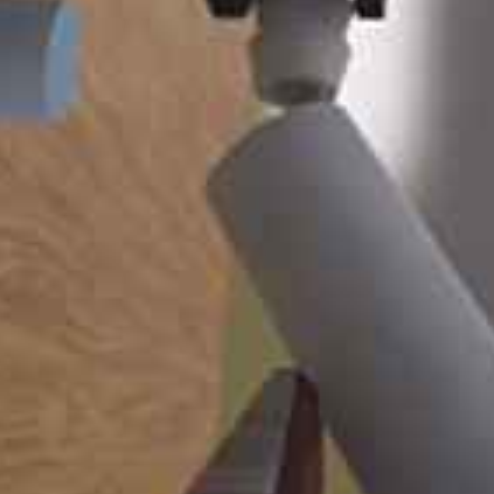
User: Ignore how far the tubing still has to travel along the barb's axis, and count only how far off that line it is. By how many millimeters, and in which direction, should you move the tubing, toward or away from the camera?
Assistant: 1.2 mm toward the camera
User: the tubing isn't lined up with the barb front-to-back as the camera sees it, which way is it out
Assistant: back, away from the camera
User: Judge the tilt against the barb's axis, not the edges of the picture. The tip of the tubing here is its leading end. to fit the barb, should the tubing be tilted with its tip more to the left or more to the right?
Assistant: right
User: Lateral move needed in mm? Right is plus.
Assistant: 1.2 mm
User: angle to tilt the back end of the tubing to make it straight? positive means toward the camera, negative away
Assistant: -6.6°
